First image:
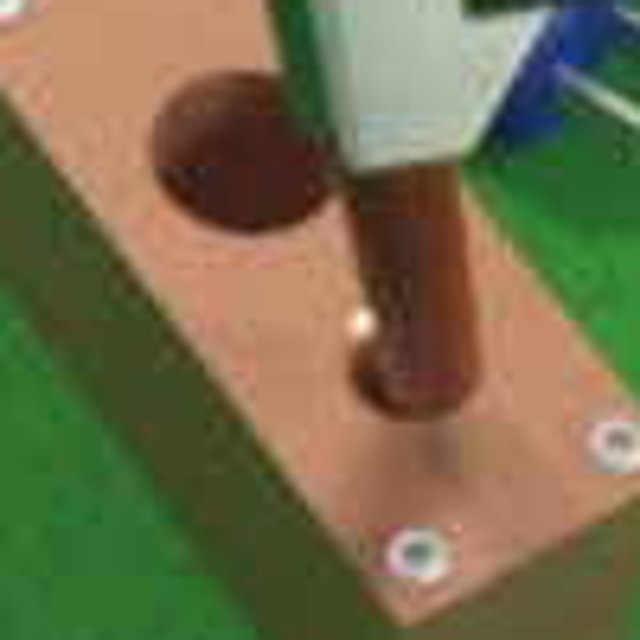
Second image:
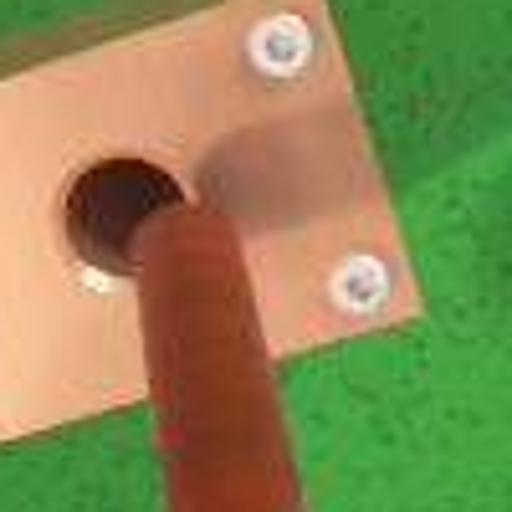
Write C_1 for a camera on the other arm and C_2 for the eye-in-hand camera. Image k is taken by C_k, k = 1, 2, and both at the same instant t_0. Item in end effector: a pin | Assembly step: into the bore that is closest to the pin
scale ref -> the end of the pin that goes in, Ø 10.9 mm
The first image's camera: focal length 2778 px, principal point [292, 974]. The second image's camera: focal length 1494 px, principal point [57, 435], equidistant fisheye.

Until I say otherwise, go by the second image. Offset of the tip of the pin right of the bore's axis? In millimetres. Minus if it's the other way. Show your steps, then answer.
Tip at [186, 250], bore at [125, 222]
Gap along the axis ≈ 8.5 mm
Pushed straight in, it lands at [188, 225]
Its miss has a component of 62.1 px right
Scale that way ≈ 9.8 px/mm
Offset = 62.1 / 9.8 = 6.3 mm
Final answer: 6.3

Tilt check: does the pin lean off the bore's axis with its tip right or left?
left

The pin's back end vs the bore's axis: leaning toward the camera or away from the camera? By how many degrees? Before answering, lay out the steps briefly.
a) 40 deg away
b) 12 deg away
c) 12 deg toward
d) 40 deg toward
Tip at [186, 250]
30 mm back along its center line: [222, 443]
If it were straight, that would be at [175, 368]
The difference has a component of 72.5 px away from the camera
At about 11.56 px/mm, that's 72.5 / 11.56 = 6.3 mm
Its back end leans asin(6.3 / 30) = 12° that way, so its tip points toward the camera
Final answer: b

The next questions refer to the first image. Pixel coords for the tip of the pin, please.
[433, 366]

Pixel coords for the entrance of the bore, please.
[410, 361]

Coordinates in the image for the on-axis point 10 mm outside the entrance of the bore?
[420, 307]

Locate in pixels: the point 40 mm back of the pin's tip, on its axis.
[398, 190]

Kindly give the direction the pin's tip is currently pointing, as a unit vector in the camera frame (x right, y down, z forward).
[0.13, 0.18, 0.97]

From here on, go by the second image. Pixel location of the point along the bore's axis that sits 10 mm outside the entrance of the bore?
[119, 252]

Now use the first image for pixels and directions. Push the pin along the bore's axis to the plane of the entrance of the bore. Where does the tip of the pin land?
[423, 411]

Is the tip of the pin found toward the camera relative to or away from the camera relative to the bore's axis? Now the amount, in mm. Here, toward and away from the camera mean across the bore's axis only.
toward, 5.9 mm

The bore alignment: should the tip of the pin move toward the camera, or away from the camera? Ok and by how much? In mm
away, 5.9 mm
